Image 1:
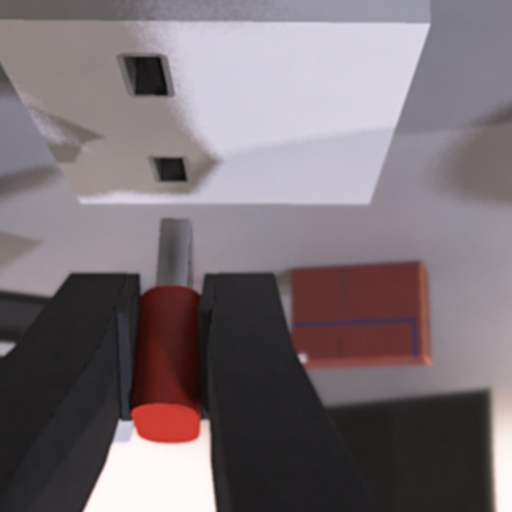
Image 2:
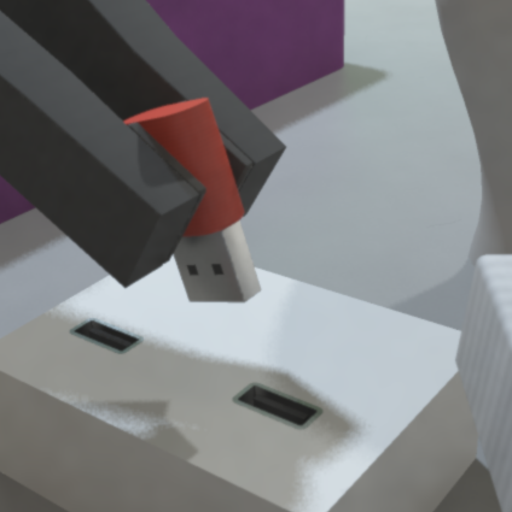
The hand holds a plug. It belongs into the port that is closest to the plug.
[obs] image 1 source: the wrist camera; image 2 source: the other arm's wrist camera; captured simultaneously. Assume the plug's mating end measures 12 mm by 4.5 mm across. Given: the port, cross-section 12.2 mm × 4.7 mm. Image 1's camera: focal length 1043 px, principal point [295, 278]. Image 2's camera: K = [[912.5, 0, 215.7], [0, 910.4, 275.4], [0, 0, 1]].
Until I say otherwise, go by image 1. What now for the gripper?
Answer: Tilt the plug's rear end 2 degrees right and 17 degrees away from the camera, pivoting on its tip. Move the plug 1.4 mm left and 11.1 mm away from the camera. Then slide it straight in.
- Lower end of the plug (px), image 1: [178, 239]
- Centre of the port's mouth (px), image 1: [171, 169]
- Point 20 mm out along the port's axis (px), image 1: [168, 287]
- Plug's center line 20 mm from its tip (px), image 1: [170, 357]
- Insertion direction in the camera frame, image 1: [-0.01, -0.97, 0.23]
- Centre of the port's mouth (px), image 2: [277, 405]
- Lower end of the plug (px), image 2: [225, 297]
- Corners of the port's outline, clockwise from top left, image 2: [236, 399], [254, 385], [318, 410], [301, 427]
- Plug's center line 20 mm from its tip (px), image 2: [185, 176]
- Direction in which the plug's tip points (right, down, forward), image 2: [0.30, 0.91, 0.29]
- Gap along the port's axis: 14.9 mm
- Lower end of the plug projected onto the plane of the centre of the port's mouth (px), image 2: [230, 375]
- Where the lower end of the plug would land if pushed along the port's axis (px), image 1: [180, 146]
